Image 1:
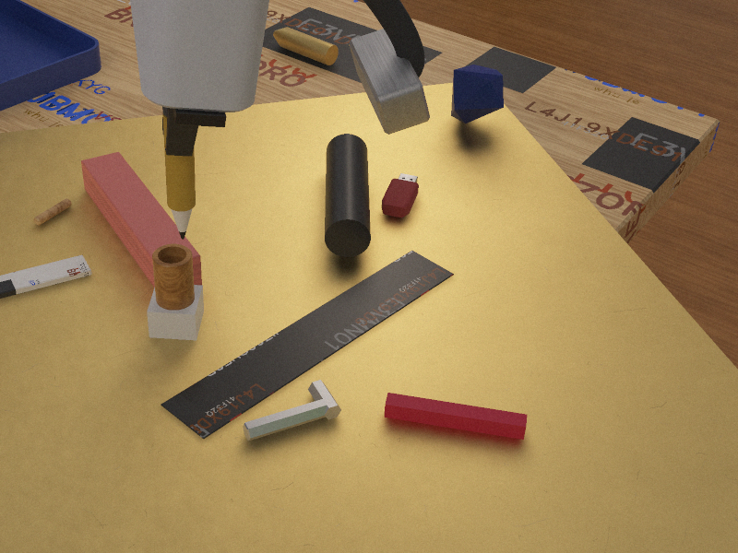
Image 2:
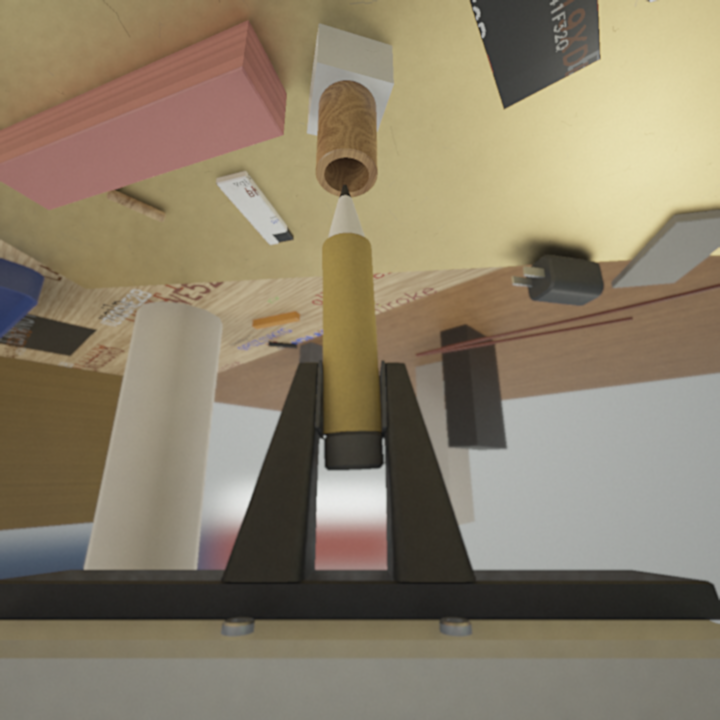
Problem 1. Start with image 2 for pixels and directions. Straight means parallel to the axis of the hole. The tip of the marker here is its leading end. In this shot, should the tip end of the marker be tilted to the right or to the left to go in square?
It should be tilted to the right.
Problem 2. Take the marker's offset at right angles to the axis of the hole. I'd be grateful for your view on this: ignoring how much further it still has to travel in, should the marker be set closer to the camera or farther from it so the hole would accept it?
farther
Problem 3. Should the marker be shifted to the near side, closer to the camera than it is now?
No
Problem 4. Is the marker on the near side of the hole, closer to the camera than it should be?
Yes
